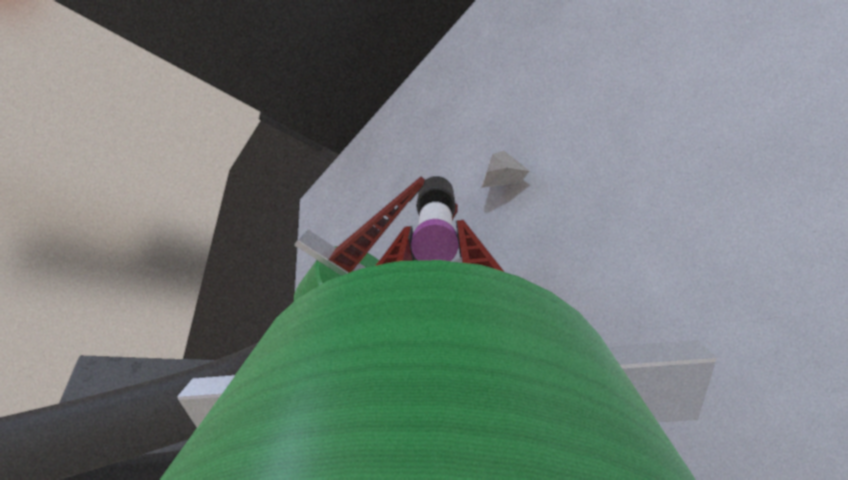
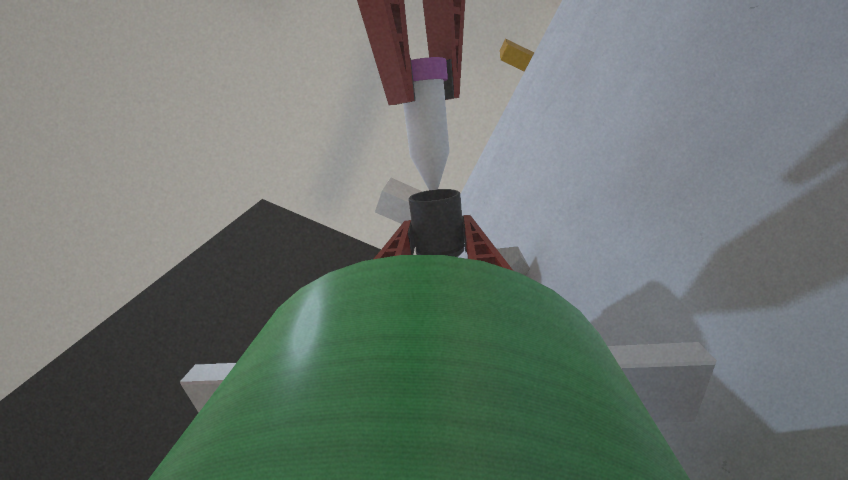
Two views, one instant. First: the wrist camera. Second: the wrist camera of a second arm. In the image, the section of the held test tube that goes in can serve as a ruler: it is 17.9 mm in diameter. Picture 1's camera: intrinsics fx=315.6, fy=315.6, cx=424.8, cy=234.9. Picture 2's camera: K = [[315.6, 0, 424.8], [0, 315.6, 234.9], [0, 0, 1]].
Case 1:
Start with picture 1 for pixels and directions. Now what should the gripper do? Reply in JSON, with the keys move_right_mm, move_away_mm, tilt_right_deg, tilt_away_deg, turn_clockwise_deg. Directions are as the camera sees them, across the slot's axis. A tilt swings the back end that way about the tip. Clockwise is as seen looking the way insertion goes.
{"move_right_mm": 0.0, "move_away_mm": 0.0, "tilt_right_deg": 0, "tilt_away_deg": 0, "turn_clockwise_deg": 0}
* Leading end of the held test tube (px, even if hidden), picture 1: (435, 208)
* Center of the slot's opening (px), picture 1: (435, 206)
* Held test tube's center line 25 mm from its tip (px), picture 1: (435, 223)
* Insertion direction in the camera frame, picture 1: [0.04, -0.41, 0.91]
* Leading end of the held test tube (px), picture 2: (433, 189)
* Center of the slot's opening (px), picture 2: (434, 194)
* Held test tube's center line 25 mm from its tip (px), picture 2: (427, 133)
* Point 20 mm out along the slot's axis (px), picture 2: (429, 151)
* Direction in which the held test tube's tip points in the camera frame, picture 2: [0.12, 0.93, 0.34]
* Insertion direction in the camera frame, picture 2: [0.12, 0.93, 0.34]
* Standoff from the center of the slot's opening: 2.8 mm
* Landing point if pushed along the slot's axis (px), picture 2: (434, 194)
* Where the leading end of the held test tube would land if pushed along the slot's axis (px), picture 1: (435, 206)
